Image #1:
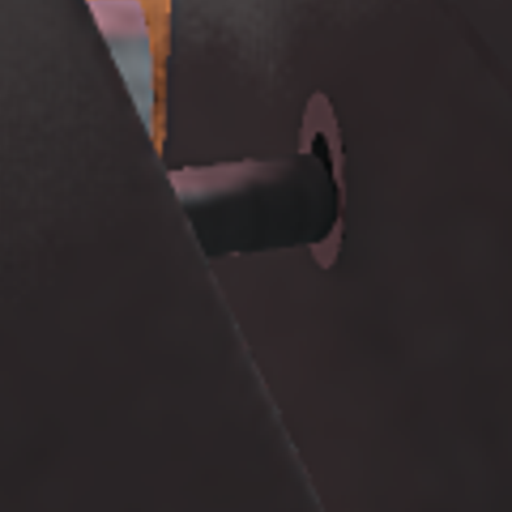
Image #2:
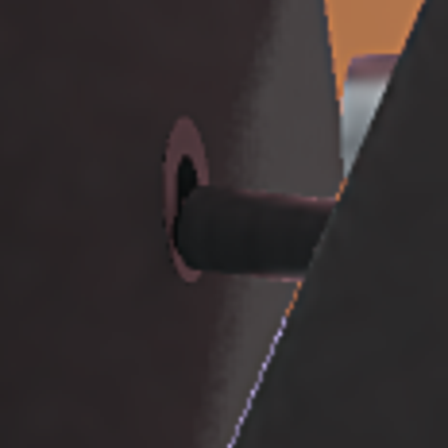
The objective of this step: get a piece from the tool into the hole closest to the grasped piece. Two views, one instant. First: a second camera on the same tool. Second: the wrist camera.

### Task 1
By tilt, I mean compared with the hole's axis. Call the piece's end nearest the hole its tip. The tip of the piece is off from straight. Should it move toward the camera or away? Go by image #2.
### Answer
toward
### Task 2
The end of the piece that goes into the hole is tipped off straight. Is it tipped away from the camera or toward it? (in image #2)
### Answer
away
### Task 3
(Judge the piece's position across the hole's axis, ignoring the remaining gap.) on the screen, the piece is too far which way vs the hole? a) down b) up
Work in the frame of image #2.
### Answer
a
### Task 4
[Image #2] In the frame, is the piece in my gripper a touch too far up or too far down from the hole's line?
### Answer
down
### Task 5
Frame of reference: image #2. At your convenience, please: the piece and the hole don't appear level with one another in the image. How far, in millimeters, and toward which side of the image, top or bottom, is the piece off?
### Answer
Toward the bottom, 1.2 mm
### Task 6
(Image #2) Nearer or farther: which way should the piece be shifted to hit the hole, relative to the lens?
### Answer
Farther
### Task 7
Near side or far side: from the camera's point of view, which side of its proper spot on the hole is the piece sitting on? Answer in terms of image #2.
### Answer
Near side
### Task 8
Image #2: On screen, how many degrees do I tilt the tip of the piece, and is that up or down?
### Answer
8.2°, down
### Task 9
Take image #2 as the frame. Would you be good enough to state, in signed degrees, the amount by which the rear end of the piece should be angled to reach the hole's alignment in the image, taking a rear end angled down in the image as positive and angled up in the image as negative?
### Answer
-8.2°
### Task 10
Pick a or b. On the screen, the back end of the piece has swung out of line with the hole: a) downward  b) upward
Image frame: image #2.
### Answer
a
